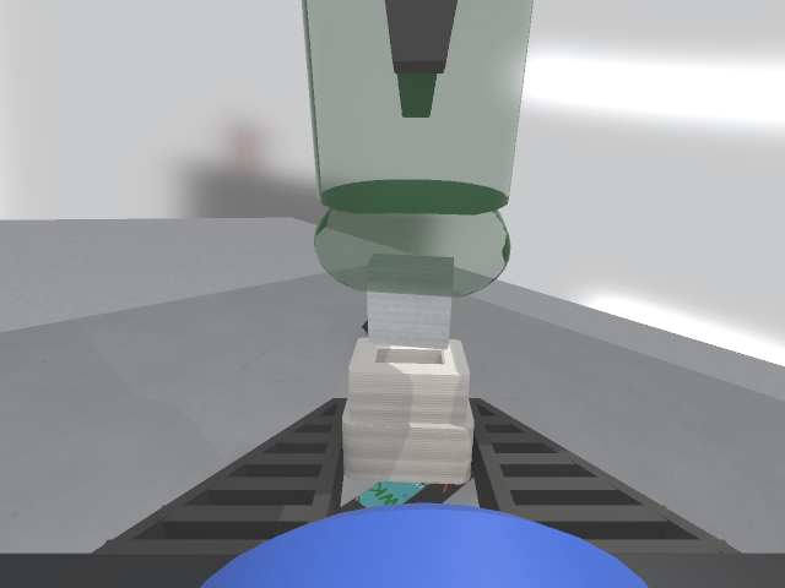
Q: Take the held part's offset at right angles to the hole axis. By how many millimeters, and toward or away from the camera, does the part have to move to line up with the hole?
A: 19.0 mm away from the camera.
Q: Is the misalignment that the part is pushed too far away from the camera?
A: No
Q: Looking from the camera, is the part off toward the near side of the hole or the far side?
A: Near side
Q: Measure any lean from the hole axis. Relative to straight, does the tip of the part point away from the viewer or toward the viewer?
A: away
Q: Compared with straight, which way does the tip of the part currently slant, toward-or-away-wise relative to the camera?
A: Away from the camera
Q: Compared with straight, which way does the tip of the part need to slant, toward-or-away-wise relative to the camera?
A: Toward the camera
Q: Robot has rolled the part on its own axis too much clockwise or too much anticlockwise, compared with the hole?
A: clockwise
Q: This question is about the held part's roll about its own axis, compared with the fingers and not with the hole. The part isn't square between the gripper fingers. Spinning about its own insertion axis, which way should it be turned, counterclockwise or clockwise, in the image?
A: counterclockwise
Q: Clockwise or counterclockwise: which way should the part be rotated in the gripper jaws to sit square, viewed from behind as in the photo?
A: Counterclockwise
